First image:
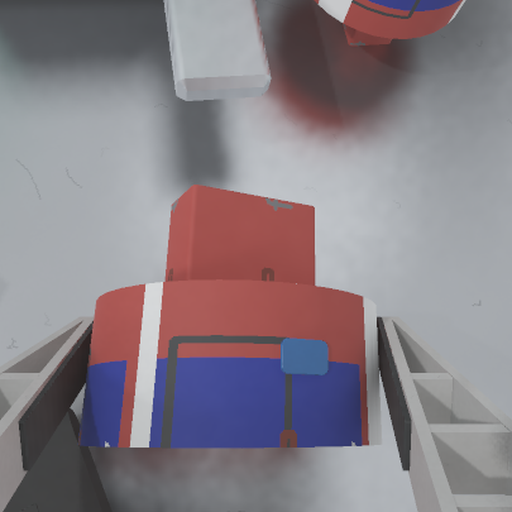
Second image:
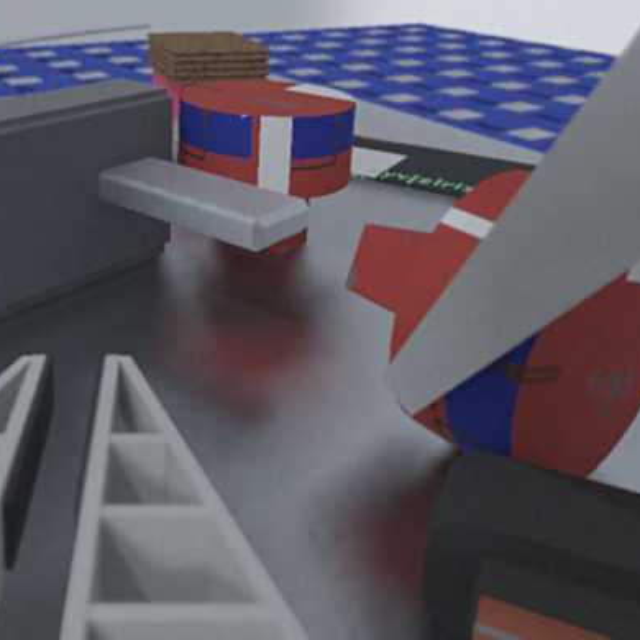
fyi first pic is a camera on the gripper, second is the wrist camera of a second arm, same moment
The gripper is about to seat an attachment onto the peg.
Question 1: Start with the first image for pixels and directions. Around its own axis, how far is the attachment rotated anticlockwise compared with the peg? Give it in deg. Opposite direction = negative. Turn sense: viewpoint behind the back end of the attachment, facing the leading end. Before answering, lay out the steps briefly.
Across its leading end, its midline runs from x=181, y=194 to x=300, y=215
Matched to the peg, that would run from x=177, y=200 to x=306, y=209
So it's rolled about 17° clockwise
Answer: -17
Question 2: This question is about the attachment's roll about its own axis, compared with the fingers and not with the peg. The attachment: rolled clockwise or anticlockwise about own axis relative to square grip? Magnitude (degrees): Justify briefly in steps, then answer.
Across its leading end, its midline runs from x=181, y=194 to x=300, y=215
Square in the fingers, that would run from x=178, y=205 to x=308, y=205
So it's rolled about 29° clockwise
Answer: 29° clockwise
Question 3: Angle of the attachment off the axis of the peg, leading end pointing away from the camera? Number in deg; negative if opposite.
-1
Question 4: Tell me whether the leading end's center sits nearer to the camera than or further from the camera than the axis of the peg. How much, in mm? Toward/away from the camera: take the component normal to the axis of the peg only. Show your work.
The first image: leading end at x=243, y=205, peg at x=225, y=94
The second image: leading end at x=393, y=259, peg at x=287, y=226
Let g be the gap along the axis, d the offset away from the first image's camera, and s the offset to the right in the first image
s ≈ 0.0 mm
In the first image it looks 23.3 mm out along the axis: 0.86 g + 0.51 d = 23.3
In the second image it looks 0.0 mm across the axis (down is positive): 0.83 d - 0.56 s = 0.0
Solving: g = 27.1 mm, d = 0.0 mm
Answer: 0.0 mm
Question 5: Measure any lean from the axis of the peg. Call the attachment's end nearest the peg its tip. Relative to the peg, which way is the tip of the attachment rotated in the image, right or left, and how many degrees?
Right, 11 degrees
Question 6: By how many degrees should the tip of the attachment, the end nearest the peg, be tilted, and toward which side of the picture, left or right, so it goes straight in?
11° to the left
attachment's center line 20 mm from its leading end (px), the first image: x=239, y=301
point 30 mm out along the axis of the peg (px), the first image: x=245, y=218
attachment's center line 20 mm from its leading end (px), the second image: x=475, y=297
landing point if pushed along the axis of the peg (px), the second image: x=287, y=227
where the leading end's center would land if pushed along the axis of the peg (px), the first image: x=225, y=94
